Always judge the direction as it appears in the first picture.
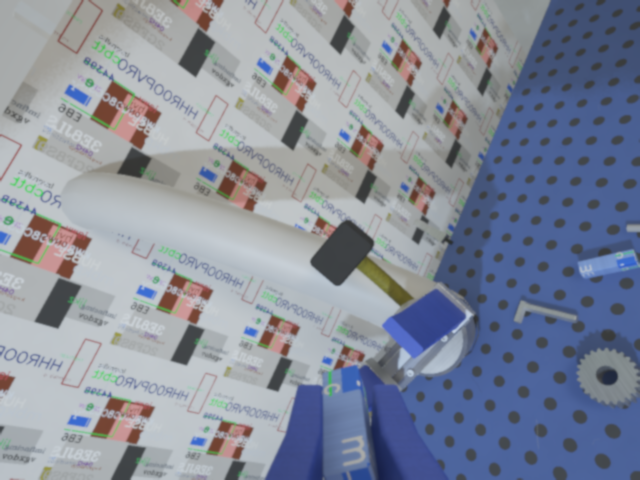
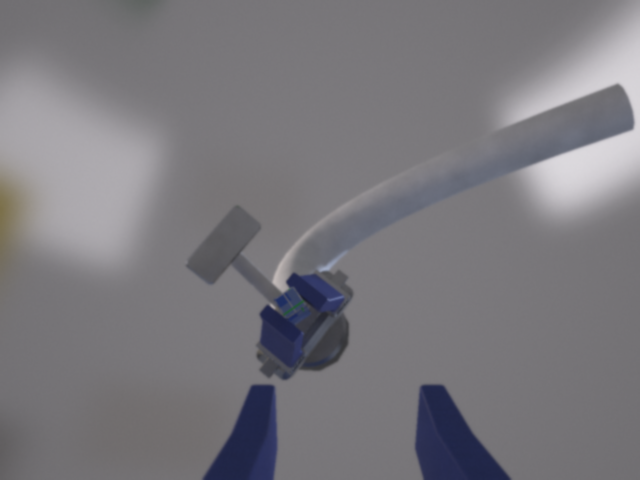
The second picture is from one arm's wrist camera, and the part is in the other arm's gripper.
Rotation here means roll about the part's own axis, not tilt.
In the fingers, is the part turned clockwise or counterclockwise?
Counterclockwise
